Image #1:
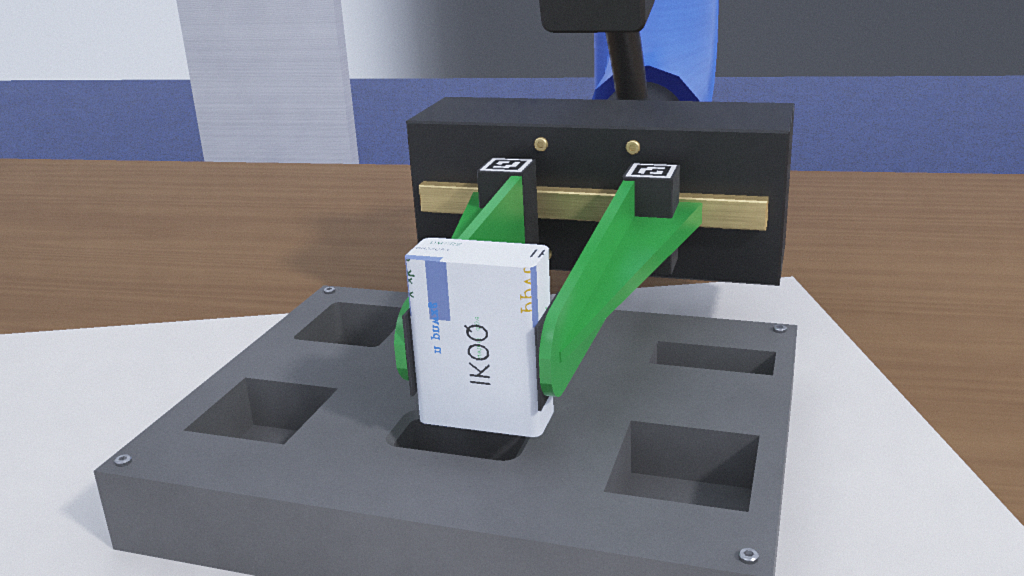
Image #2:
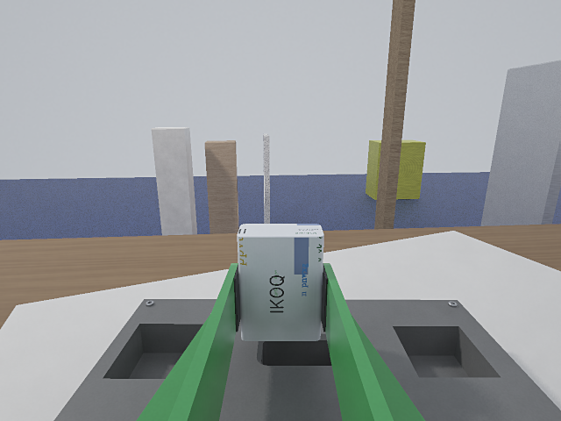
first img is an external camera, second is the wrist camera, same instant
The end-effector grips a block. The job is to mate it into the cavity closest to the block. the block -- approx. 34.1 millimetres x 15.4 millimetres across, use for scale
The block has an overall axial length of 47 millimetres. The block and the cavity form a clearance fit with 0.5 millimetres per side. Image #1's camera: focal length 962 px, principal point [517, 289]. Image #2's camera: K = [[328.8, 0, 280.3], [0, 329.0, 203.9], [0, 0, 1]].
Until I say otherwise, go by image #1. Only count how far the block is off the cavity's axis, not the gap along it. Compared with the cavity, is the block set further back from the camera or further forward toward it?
Further forward

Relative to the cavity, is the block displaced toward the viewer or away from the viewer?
Toward the viewer

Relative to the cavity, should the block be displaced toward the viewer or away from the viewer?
Away from the viewer

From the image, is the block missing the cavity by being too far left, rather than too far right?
No

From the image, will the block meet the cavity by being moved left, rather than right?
Yes
